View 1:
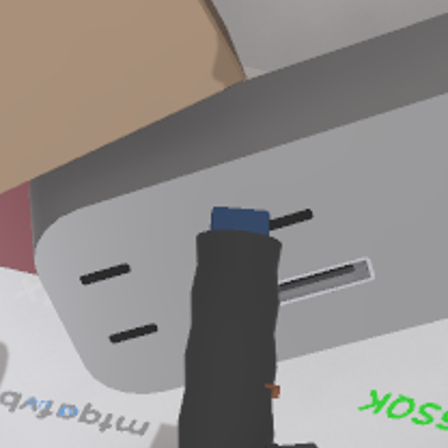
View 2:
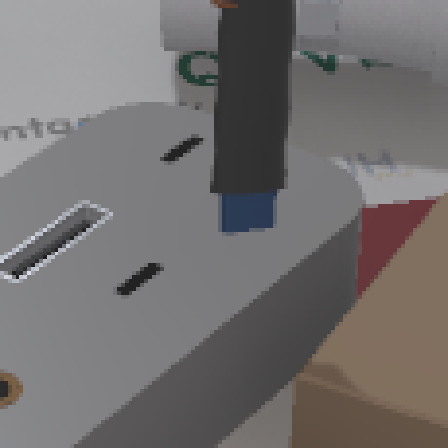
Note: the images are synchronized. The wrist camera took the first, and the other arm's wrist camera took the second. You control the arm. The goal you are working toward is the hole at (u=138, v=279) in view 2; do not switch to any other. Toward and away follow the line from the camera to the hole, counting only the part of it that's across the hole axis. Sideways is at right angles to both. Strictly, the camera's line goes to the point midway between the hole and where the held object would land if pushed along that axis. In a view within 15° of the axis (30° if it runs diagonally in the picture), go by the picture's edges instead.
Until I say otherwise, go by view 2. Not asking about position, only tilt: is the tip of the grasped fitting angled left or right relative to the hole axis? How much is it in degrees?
left, 1 degree
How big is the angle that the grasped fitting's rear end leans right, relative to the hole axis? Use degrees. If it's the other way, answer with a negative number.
1
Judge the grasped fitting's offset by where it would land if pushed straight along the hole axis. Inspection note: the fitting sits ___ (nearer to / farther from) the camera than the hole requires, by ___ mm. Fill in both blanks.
Nearer to, 3.0 mm
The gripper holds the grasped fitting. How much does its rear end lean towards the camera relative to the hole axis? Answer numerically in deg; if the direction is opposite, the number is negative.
-21
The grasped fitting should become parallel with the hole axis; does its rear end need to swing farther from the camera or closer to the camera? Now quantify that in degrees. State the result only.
closer, 21 degrees
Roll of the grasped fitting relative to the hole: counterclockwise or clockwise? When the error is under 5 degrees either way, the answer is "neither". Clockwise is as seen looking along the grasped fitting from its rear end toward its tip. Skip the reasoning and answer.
clockwise
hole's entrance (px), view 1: x=285, y=221
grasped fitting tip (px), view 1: x=240, y=211
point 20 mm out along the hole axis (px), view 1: x=317, y=306
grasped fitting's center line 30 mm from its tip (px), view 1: x=228, y=391
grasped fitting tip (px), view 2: x=246, y=229
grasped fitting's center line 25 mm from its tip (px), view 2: x=256, y=35
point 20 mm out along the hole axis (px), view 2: x=138, y=150
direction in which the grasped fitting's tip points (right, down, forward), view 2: [-0.04, 0.94, 0.33]
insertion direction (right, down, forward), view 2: [-0.02, 0.77, 0.64]
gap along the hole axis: 10.3 mm
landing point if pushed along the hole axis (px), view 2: x=244, y=294
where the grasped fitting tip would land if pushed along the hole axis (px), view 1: x=227, y=171
